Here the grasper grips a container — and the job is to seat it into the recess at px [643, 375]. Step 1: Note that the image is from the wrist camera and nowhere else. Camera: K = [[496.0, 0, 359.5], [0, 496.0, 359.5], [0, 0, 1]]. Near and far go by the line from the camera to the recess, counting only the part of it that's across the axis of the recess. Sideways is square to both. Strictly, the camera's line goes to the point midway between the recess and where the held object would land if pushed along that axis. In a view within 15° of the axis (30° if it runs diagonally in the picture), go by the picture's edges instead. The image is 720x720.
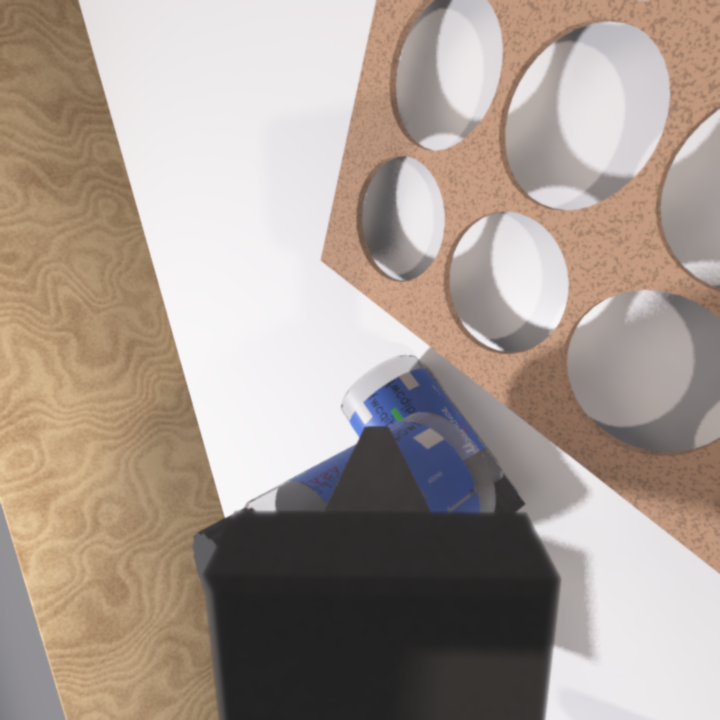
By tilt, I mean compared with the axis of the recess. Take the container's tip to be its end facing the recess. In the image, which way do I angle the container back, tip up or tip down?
Tip down
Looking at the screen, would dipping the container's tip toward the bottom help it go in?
Yes
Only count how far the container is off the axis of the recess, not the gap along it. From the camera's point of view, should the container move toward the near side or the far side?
Toward the near side.
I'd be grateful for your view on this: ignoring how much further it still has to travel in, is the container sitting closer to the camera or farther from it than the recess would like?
farther
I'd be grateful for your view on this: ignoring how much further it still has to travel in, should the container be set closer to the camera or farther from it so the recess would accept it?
closer
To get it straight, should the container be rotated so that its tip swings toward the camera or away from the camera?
Away from the camera
